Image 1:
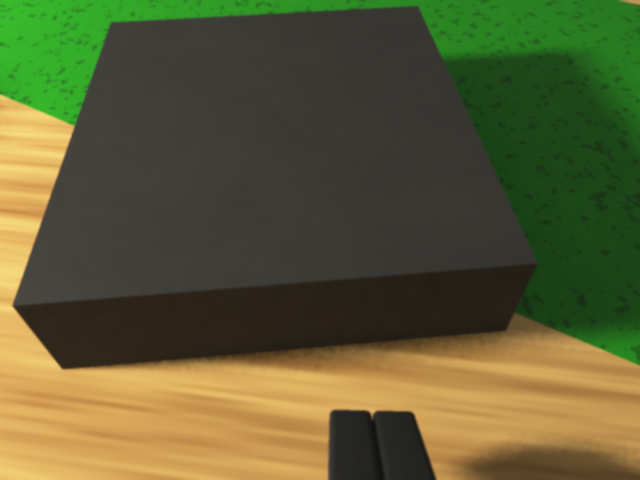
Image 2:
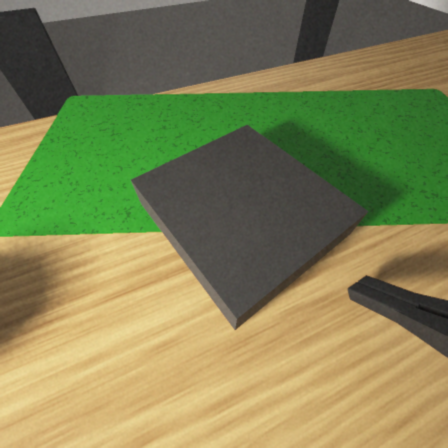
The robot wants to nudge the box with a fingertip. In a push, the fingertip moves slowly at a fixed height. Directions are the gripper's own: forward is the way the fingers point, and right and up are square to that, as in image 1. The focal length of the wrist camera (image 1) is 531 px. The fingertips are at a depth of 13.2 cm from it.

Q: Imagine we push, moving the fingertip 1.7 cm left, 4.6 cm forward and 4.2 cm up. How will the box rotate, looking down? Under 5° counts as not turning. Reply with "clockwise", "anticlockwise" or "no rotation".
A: no rotation

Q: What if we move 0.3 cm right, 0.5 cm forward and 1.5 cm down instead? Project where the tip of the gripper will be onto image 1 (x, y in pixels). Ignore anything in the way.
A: (380, 476)

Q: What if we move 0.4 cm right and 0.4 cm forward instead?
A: (386, 423)

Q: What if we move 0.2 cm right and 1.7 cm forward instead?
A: (374, 402)

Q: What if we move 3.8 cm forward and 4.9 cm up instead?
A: (366, 221)

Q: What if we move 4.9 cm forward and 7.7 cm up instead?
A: (366, 134)
